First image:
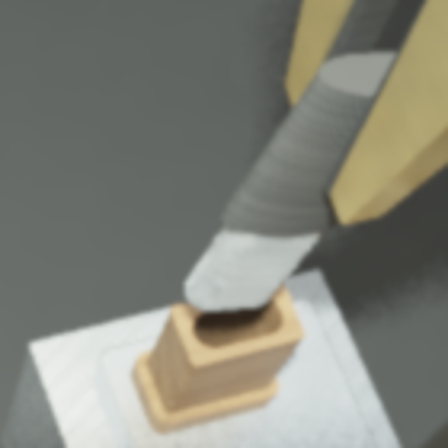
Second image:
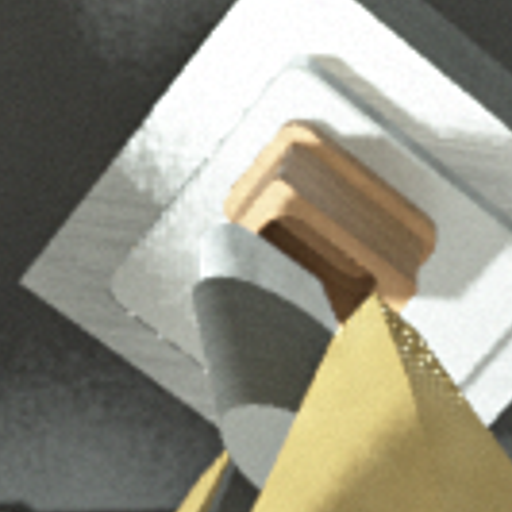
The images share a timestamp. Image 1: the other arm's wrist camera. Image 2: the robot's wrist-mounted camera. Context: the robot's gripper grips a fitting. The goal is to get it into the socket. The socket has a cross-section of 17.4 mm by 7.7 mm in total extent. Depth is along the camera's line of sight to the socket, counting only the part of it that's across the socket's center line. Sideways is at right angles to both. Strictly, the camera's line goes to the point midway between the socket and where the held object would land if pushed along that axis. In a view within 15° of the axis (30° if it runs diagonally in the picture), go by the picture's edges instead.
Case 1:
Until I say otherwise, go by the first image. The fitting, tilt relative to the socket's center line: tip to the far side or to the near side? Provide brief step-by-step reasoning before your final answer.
If it were straight, the fitting would be seen about 34° from end-on
It's seen about 48° from end-on
Its tail end leans 48 - 34 = 14° to the far side, so its tip points to the near side
Answer: near side
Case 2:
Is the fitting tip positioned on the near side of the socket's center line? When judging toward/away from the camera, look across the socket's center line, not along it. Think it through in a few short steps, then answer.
The first image: tip at (226, 292), socket at (238, 322)
The second image: tip at (260, 273), socket at (317, 271)
Let g be the gap along the axis, d the offset away from the first image's camera, and s the offset to the right in the first image
s ≈ -4.5 mm
In the first image it looks 3.4 mm out along the axis: 0.55 g + 0.83 d + 0.01 s = 3.4
In the second image it looks -6.2 mm across the axis (right is positive): 0.94 d + 0.33 s = -6.2
Solving: g = 13.8 mm, d = -5.0 mm
Answer: yes
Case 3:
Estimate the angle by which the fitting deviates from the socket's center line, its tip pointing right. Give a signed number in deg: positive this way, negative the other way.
-6
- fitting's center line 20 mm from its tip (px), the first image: (284, 214)
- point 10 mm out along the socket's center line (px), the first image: (255, 294)
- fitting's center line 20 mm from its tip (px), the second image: (284, 346)
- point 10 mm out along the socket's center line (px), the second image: (310, 297)
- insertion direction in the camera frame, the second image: [-0.03, -0.32, 0.95]
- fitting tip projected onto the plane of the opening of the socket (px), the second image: (273, 239)
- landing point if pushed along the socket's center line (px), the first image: (204, 331)
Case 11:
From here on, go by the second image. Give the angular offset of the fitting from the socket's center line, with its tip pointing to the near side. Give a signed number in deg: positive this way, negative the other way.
1
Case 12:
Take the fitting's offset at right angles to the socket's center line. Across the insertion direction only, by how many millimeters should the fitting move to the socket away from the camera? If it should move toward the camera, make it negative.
+2.3 mm
